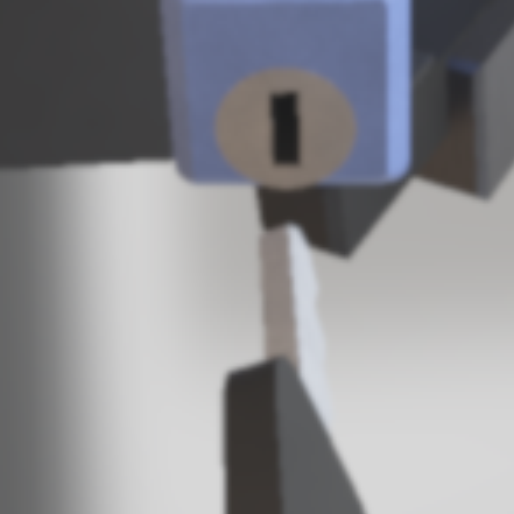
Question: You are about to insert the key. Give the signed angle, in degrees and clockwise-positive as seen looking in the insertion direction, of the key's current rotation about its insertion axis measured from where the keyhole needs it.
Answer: -18°

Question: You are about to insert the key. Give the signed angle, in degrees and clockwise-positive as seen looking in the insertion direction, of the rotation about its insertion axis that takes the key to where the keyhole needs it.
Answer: +18°

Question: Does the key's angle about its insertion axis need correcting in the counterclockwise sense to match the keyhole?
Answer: No.

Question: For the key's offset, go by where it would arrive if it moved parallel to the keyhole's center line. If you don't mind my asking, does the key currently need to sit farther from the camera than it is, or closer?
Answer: farther

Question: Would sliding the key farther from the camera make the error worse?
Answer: No

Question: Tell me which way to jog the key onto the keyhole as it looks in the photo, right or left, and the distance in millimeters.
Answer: Left, 0.8 millimeters

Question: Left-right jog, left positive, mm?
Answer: 0.8 mm

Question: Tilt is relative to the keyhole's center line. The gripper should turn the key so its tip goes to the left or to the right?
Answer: So the tip goes to the right.

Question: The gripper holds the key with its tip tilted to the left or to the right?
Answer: The tip is tilted to the left.

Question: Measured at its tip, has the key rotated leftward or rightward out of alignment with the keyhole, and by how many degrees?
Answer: Leftward, 4°
